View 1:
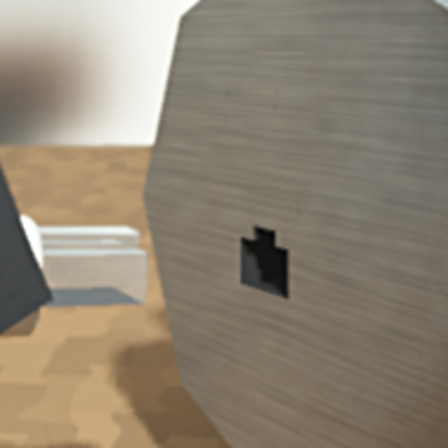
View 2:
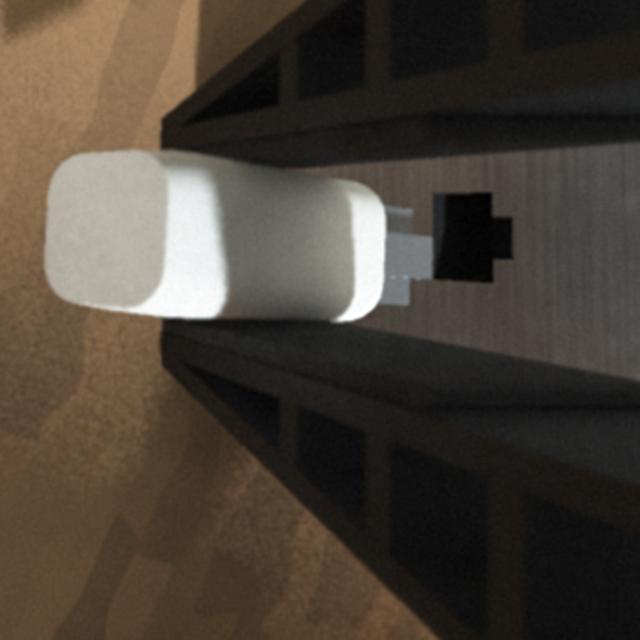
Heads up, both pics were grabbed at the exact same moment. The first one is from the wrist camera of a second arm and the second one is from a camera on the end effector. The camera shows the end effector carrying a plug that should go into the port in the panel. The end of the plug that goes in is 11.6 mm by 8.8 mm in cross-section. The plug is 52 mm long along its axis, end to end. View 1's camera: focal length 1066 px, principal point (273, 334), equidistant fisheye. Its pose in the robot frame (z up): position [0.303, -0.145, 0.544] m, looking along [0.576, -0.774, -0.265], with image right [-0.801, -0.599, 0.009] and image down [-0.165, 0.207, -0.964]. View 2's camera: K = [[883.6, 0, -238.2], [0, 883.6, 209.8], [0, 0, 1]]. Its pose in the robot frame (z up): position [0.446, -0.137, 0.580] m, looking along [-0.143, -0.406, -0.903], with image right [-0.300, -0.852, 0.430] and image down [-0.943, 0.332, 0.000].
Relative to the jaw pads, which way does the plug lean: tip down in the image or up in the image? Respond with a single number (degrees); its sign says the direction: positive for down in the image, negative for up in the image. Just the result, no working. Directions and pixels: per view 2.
+4
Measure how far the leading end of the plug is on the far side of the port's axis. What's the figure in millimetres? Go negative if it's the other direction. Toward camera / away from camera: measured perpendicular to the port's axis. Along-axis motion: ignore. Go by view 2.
-2
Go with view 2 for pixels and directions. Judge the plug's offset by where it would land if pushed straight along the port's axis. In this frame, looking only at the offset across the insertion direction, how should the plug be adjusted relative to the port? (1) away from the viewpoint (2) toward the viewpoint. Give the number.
1
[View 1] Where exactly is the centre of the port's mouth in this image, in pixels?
(263, 267)
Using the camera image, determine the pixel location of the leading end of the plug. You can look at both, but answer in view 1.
(131, 270)
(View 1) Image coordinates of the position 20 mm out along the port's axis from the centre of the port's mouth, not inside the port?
(144, 283)
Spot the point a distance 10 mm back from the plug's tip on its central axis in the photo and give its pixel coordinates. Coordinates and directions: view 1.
(60, 272)
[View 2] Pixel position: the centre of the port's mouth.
(462, 237)
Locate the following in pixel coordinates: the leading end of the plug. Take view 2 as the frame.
(381, 256)
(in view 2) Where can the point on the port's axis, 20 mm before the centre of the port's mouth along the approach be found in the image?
(374, 243)
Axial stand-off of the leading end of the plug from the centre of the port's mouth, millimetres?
23 mm
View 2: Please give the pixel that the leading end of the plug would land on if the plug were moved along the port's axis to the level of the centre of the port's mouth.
(482, 248)
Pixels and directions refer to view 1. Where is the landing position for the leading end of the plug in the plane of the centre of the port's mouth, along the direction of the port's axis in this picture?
(269, 252)
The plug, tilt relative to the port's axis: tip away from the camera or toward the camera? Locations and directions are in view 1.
Toward
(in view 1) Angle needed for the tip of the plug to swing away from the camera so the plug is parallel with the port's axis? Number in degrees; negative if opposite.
+5
